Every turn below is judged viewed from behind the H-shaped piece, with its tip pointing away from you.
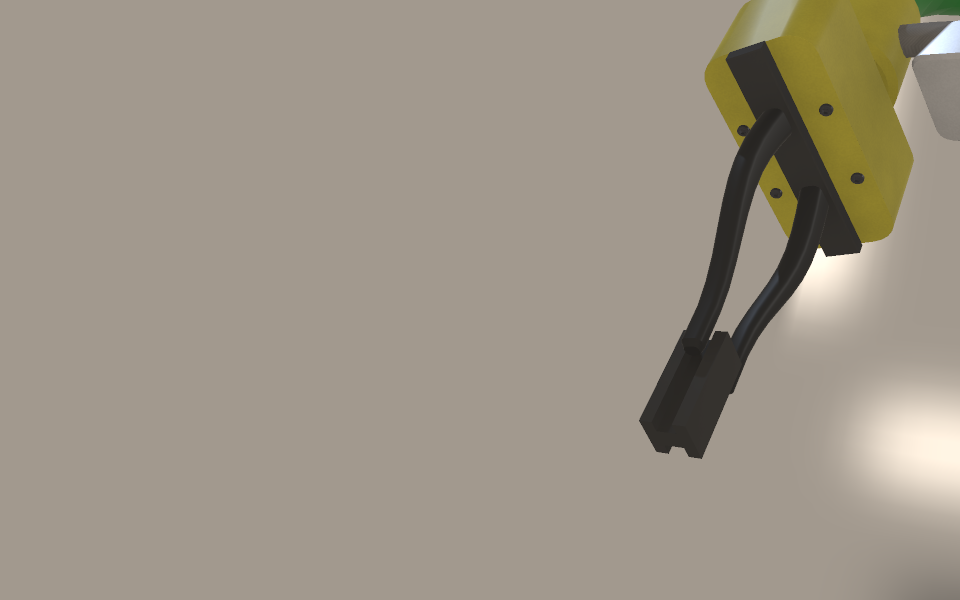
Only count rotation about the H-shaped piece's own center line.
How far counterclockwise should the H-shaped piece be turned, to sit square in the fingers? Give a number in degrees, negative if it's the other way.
-7
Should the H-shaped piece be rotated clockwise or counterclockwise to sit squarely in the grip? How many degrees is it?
7° clockwise
